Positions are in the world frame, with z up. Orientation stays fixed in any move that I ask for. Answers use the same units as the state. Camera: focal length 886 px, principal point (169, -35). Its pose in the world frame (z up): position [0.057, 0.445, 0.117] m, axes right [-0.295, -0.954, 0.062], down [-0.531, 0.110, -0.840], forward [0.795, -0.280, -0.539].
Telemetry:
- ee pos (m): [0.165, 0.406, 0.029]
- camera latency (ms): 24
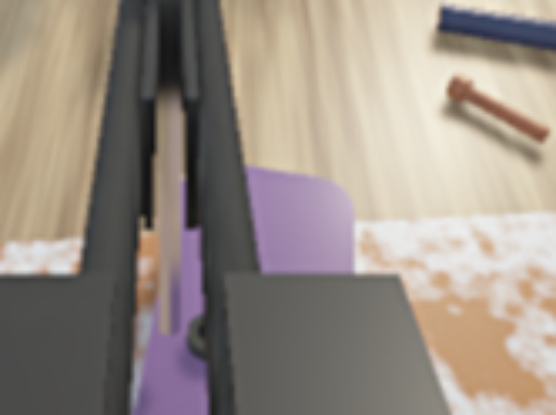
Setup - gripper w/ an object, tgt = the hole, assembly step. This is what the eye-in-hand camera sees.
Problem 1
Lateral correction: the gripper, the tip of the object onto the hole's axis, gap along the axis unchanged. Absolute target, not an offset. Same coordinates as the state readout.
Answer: [0.165, 0.398, 0.029]
